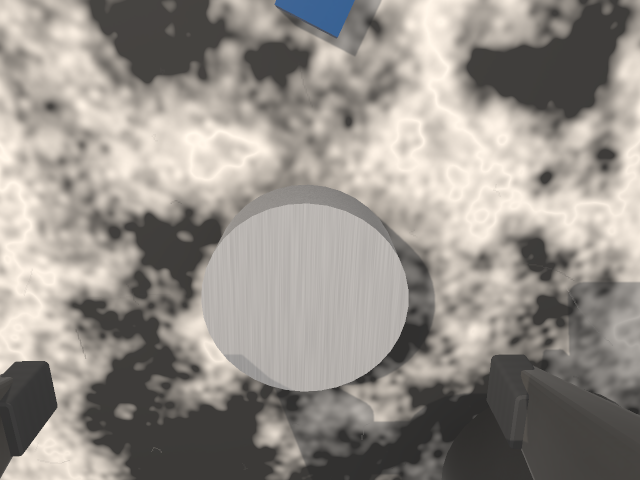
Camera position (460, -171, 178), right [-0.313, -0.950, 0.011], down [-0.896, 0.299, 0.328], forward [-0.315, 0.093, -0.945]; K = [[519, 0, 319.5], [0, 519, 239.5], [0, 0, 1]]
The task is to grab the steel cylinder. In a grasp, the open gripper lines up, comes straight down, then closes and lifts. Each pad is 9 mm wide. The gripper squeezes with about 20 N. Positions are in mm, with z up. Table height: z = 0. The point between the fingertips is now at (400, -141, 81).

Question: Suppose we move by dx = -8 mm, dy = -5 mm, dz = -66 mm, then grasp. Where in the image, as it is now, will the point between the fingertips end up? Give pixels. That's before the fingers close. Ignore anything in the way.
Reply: (308, 284)

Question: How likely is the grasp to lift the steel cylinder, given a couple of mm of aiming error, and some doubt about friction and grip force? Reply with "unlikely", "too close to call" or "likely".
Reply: likely

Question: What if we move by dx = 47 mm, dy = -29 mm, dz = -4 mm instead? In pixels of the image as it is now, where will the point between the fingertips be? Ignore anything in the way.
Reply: (330, 127)

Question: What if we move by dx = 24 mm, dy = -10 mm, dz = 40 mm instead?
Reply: (258, 389)

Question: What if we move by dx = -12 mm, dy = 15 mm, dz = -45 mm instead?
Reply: (250, 340)

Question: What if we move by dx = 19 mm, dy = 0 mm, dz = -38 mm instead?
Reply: (259, 244)

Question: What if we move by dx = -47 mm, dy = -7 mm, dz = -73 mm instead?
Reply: (347, 363)

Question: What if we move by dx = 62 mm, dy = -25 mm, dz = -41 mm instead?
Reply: (293, 57)
